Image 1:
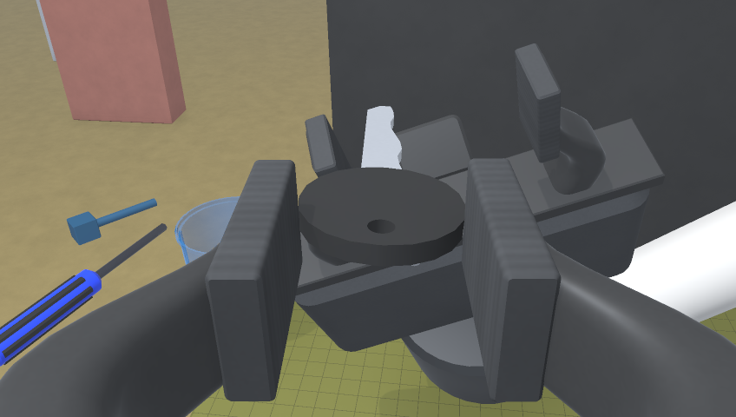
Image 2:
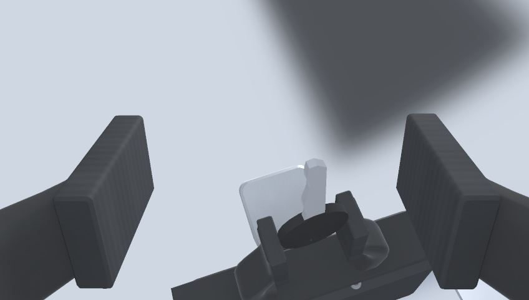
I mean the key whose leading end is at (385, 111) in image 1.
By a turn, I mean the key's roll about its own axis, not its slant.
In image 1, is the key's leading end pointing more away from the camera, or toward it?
away
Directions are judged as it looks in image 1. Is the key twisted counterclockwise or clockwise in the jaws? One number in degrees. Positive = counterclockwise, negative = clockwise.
-3.3
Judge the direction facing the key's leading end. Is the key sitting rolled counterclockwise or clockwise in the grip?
counterclockwise
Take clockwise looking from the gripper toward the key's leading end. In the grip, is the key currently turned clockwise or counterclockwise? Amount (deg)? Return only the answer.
clockwise, 3.3°
